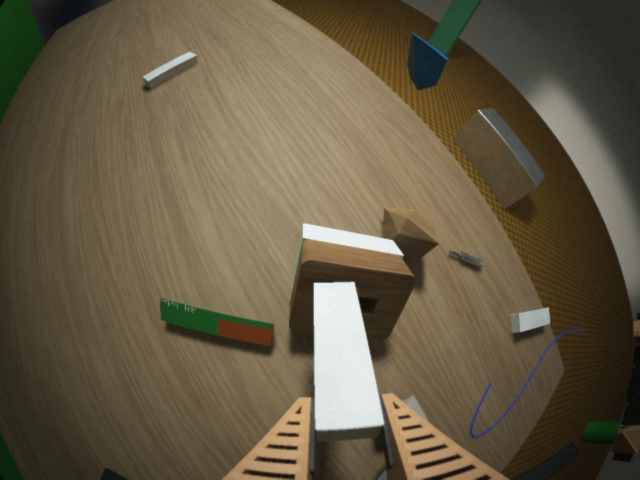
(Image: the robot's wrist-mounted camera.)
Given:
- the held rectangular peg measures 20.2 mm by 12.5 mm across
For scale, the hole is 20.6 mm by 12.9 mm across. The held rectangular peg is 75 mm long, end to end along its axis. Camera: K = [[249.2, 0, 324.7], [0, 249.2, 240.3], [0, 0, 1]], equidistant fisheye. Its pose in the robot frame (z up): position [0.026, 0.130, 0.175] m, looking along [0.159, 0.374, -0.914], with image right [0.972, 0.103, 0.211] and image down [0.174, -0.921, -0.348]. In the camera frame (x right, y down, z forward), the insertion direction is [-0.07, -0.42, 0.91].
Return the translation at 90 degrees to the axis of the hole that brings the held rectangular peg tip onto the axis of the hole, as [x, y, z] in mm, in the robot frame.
[18.9, -8.5, -8.8]

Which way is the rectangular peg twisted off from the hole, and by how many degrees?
Counterclockwise, 13°

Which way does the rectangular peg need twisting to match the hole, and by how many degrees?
Clockwise, 13°

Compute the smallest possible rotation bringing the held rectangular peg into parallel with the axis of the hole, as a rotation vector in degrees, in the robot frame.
[-2, 1, 1]

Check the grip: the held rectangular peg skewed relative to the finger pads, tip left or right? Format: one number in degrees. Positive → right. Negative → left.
-1

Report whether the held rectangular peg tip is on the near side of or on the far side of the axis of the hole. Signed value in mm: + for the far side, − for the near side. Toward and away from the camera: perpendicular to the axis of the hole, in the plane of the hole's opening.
-19.3

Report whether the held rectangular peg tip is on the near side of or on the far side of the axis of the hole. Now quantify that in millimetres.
near side, 19.3 mm
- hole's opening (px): (359,305)
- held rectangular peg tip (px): (333,291)
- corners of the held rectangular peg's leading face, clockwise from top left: (314,282), (354,281), (352,300), (314,301)
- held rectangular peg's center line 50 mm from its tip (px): (342,373)
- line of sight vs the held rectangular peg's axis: 38°
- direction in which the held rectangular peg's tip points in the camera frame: [-0.04, -0.45, 0.89]
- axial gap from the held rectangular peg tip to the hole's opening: 6.7 mm
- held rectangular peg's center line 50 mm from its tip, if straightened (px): (347,371)
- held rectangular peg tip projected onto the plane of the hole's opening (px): (332,284)
